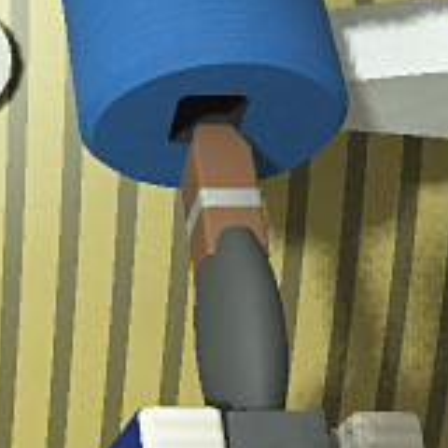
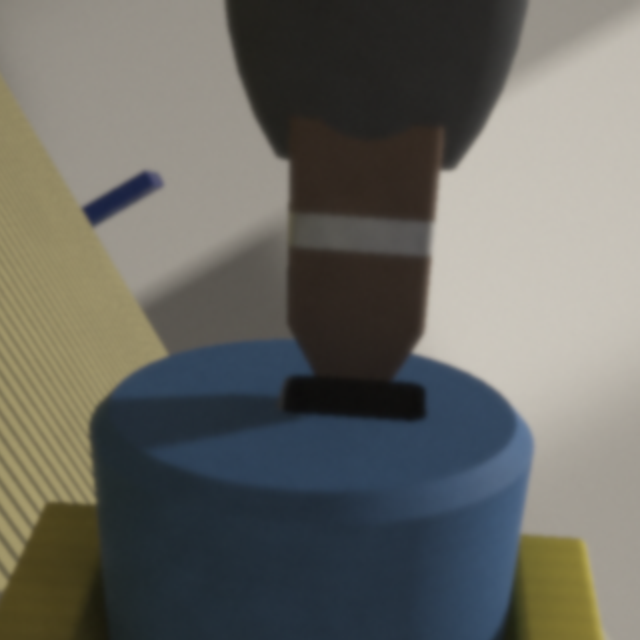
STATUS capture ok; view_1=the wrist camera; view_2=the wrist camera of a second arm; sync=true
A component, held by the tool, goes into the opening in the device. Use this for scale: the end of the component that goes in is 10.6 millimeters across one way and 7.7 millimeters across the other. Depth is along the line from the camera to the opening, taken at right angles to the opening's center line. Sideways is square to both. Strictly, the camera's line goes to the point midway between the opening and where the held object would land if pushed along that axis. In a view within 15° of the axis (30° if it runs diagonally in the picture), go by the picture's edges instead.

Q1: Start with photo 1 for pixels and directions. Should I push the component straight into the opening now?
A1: Yes. It's lined up and straight, so guide it straight in.
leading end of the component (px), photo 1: (210, 136)
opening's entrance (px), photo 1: (207, 120)
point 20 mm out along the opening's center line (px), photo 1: (230, 264)
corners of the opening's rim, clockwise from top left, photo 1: (179, 95), (251, 95), (233, 143), (166, 143)
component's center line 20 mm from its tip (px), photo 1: (232, 283)
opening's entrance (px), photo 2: (353, 396)
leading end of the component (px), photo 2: (354, 368)
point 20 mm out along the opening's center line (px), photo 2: (367, 129)
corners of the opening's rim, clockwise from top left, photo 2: (286, 373), (425, 383), (427, 423), (273, 412)
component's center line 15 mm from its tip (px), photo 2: (365, 168)
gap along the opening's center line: 2 mm
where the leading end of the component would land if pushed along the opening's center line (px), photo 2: (353, 397)
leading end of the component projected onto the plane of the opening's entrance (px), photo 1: (207, 120)
